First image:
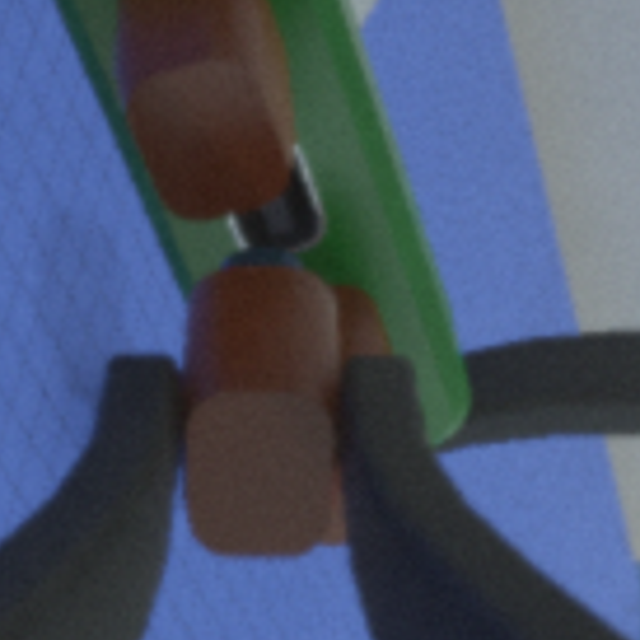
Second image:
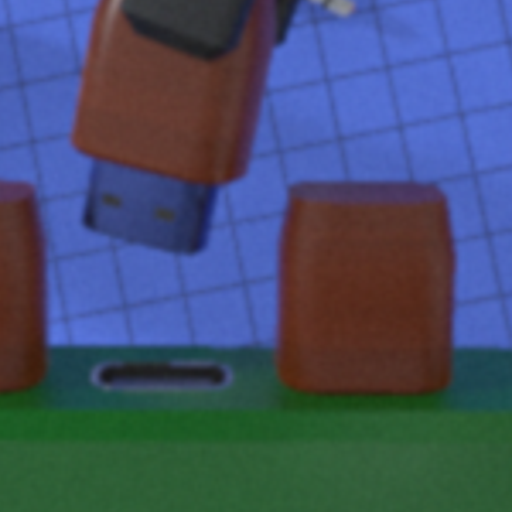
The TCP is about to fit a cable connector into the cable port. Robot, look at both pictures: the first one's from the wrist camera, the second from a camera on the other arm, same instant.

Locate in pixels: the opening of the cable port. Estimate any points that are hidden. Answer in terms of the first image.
[269, 197]
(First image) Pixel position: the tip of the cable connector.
[261, 310]
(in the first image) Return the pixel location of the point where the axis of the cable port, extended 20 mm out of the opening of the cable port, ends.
[280, 325]
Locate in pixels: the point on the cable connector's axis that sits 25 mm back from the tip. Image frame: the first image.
[259, 456]
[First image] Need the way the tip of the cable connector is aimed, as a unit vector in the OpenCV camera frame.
[0.01, -0.37, 0.93]
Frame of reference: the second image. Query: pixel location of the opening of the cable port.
[162, 375]
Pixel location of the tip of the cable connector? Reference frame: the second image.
[143, 236]
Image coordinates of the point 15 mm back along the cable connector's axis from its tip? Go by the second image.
[170, 98]
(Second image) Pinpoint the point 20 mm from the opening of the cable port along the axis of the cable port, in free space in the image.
[161, 191]
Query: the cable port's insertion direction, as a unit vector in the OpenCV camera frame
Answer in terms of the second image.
[0.00, 0.98, 0.19]
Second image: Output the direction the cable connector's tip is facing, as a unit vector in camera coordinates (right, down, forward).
[-0.19, 0.96, 0.20]
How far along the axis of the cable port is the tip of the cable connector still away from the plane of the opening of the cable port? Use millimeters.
14.6 mm
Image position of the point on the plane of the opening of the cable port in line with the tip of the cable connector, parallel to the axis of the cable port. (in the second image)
[144, 368]
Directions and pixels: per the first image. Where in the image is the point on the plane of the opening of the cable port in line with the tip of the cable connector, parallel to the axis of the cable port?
[254, 218]
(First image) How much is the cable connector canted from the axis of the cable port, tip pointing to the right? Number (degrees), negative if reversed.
+2
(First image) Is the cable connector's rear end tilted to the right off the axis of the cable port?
no
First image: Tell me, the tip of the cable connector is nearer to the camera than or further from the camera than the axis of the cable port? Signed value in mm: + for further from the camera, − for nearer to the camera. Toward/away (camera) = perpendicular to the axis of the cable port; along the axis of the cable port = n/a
+2.4
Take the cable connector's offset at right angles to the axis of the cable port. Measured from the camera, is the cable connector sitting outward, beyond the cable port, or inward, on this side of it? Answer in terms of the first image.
Outward
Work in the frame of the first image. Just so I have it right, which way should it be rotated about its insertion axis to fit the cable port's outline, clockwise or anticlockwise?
Anticlockwise
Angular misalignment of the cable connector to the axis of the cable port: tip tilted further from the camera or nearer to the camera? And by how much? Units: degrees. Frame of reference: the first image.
further, 11°
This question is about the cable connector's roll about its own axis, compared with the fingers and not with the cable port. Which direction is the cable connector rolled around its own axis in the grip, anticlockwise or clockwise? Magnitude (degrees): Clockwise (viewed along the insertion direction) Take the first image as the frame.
0°
